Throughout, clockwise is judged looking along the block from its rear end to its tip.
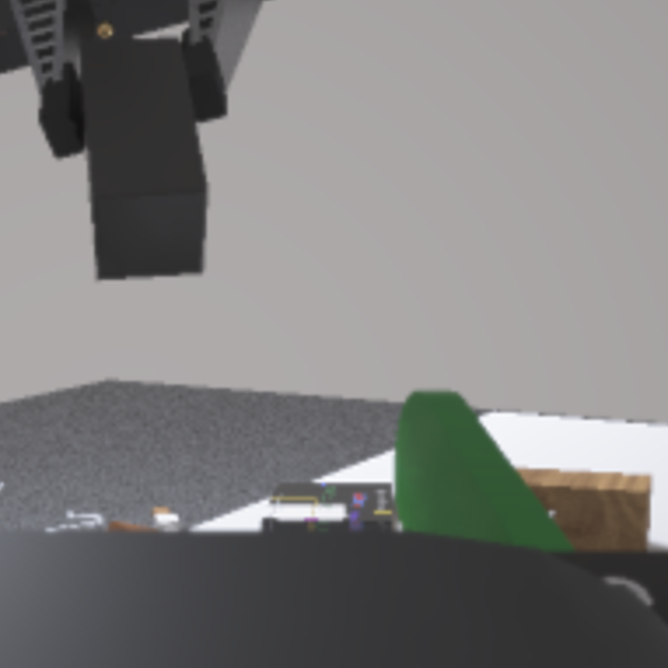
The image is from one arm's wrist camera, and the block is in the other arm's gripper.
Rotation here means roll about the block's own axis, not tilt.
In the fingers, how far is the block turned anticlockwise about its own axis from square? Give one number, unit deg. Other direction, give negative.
17
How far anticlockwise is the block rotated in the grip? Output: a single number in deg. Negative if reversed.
17
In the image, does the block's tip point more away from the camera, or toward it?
toward
